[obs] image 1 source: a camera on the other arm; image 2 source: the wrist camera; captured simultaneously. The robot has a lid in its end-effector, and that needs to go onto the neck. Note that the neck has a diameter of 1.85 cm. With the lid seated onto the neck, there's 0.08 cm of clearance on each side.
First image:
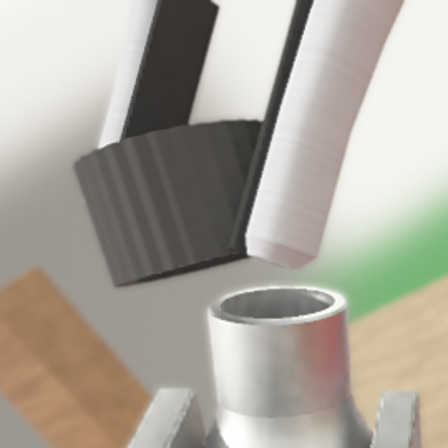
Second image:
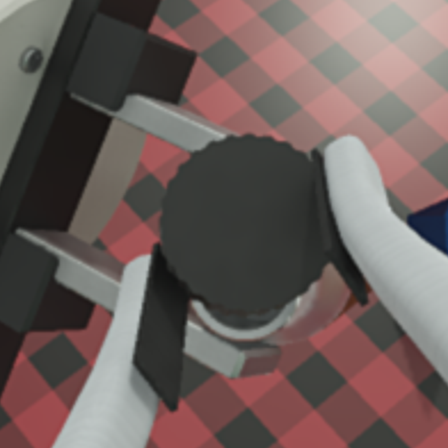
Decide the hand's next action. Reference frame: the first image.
Swing the lid's tail end 12 deg to the right and 16 deg toward the viewer, pivoting on its leading end. Move the lid 0.8 cm to the right. Then guide it straight on.

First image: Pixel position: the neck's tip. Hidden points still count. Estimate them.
(278,302)

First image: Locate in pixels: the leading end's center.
(212,263)

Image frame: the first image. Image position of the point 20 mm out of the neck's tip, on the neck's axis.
(266,152)

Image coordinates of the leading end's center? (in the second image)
(243,234)

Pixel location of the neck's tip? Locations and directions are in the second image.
(243,282)

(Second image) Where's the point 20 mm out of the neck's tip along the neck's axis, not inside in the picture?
(209,296)

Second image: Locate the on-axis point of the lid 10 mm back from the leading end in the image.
(247,226)

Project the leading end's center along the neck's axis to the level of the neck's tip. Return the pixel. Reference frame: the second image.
(251,232)

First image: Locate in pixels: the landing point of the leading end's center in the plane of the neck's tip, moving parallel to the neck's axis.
(217,305)
